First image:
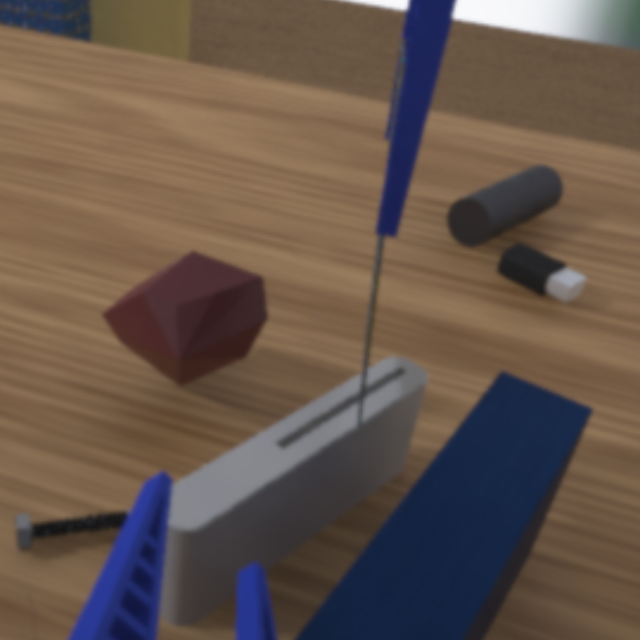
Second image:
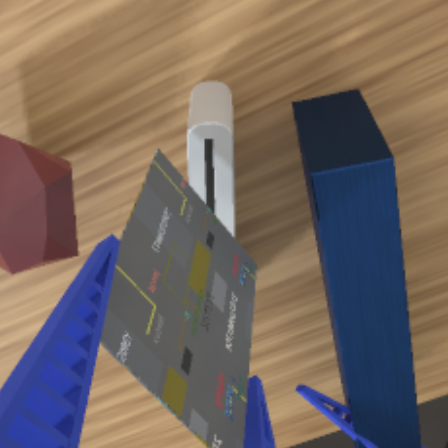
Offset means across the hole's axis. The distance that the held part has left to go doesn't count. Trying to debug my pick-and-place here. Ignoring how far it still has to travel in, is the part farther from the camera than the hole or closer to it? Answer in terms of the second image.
Closer
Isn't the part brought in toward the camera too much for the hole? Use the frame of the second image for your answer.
Yes
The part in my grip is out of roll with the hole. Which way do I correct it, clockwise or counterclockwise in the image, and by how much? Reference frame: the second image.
Clockwise, by 36°.
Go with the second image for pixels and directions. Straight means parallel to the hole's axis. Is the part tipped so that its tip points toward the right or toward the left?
Its tip points toward the right.
